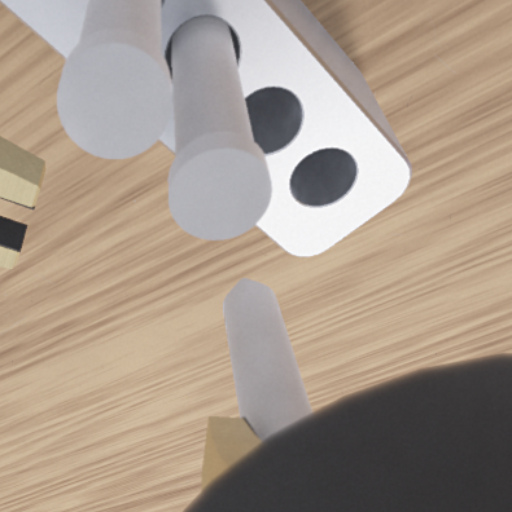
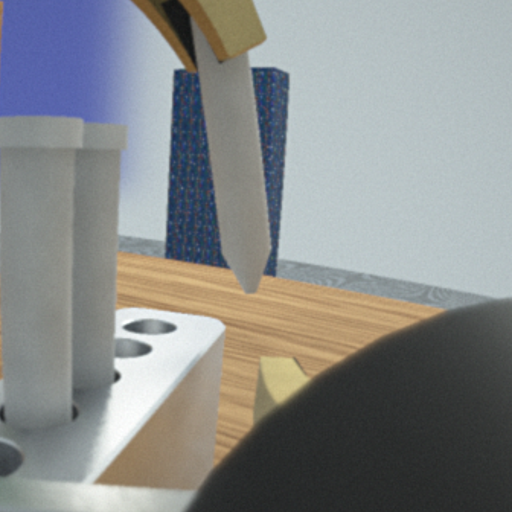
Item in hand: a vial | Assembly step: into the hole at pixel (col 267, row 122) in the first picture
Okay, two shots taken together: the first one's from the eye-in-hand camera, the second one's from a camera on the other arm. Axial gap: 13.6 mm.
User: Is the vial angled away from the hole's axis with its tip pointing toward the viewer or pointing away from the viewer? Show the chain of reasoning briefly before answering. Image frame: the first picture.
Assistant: If it were straight, the vial would be seen about 40° from end-on
It's seen about 28° from end-on
Its tail end leans 40 - 28 = 12° toward the viewer, so its tip points away from the viewer
Answer: Away
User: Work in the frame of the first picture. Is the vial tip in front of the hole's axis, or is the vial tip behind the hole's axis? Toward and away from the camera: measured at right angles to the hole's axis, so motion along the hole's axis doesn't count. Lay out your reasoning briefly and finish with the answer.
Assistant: The first picture: tip at [244, 283], hole at [267, 122]
The second picture: tip at [250, 292], hole at [121, 347]
Let g be the gap along the axis, d the offset away from the first picture's camera, and s the offset to the right in the first picture
s ≈ -12.7 mm
In the first picture it looks 36.7 mm out along the axis: 0.45 g + 0.89 d + 0.08 s = 36.7
In the second picture it looks 16.5 mm out along the axis: 0.95 g + 0.19 d + 0.25 s = 16.5
Solving: g = 13.6 mm, d = 35.5 mm
Answer: Behind
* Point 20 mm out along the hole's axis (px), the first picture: [278, 165]
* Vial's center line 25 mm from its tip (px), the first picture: [255, 332]
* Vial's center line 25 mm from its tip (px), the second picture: [241, 205]
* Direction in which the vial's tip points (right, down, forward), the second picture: [0.14, 0.92, 0.37]
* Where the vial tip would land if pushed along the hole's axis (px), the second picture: [246, 338]
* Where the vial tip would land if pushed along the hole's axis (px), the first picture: [239, 253]
